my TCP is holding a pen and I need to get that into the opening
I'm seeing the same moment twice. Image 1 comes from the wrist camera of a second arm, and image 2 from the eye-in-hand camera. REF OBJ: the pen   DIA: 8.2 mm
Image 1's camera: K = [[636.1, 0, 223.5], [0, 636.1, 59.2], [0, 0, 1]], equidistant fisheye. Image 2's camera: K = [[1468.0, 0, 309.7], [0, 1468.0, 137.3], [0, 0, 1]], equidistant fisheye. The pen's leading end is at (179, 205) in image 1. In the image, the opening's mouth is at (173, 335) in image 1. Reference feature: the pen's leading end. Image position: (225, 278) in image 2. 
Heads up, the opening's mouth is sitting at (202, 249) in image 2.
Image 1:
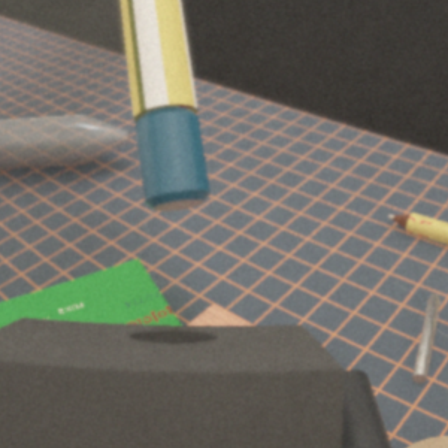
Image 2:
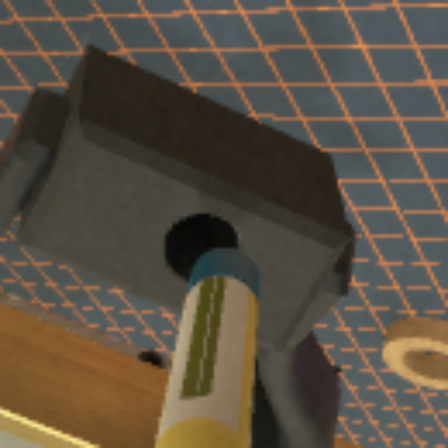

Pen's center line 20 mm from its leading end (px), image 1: (157, 56)
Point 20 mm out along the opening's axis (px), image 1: (174, 163)
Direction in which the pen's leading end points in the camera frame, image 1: [0.16, 0.91, -0.38]
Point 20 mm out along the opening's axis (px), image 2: (206, 330)
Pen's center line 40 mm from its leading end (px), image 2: (207, 411)
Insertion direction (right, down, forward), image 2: [-0.09, -0.41, 0.91]
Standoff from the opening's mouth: 1.5 cm
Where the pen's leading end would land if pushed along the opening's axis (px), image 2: (221, 219)
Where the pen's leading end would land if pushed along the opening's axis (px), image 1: (178, 328)
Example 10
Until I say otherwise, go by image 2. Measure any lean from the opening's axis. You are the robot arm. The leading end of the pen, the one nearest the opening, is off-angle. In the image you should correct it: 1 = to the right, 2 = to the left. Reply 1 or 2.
2
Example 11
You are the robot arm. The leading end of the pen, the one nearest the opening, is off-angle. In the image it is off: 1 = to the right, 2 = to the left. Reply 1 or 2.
1
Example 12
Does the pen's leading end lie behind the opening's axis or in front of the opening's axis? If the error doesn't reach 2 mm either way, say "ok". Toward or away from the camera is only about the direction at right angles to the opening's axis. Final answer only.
In front
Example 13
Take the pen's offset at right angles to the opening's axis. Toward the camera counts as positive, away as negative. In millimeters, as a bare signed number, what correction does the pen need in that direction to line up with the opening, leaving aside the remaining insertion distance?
-4
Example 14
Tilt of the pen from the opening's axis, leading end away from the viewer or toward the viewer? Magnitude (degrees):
Away, 12 degrees
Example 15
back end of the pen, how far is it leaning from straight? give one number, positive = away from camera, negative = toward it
-12°
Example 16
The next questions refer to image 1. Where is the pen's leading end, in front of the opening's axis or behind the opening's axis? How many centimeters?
Behind, 0.5 cm
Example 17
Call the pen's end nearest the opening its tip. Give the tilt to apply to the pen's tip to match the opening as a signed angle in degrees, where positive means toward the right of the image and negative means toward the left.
-9°
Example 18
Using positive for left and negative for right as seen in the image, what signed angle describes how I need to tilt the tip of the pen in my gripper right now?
9°
